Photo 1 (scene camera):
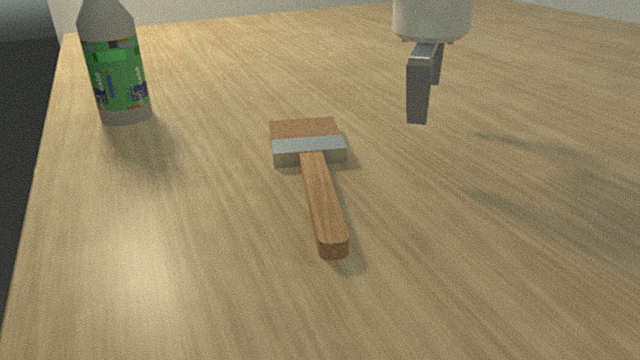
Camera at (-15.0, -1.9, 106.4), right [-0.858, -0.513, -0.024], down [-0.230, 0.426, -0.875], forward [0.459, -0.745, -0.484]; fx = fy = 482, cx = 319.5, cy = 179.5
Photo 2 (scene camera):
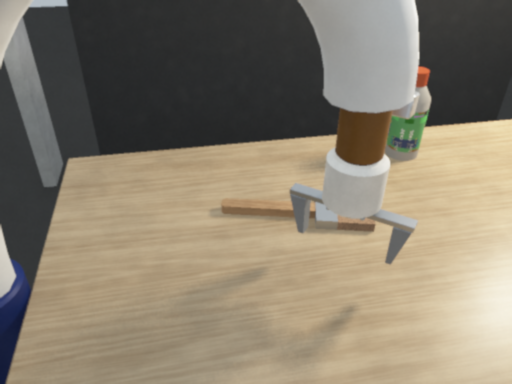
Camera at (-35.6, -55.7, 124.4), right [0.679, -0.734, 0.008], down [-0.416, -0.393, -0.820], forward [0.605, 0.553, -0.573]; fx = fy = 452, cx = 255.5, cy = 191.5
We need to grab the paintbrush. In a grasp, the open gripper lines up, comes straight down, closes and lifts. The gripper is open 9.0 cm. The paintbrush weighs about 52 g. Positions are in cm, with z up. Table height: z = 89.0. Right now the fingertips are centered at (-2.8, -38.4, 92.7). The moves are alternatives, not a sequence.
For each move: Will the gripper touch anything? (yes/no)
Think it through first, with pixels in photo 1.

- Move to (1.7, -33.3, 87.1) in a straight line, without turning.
Path of the gripper's tip: (424, 101) to (347, 175)
Height above the table: 3.7 cm to -1.9 cm
After 5.8 cm, a finger hits the table at (378, 128).
Answer: yes

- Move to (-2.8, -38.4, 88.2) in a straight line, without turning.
Path of the gripper's tip: (424, 101) to (420, 151)
Height above the table: 3.7 cm to -0.8 cm
After 3.8 cm, a finger hits the table at (421, 121).
Answer: yes

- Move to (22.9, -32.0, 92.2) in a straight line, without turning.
Path of the gripper's tip: (424, 101) to (147, 85)
Height above the table: 3.7 cm to 3.2 cm
After 23.9 cm, the body of the gripper hits the bottle at (130, 23).
Answer: yes
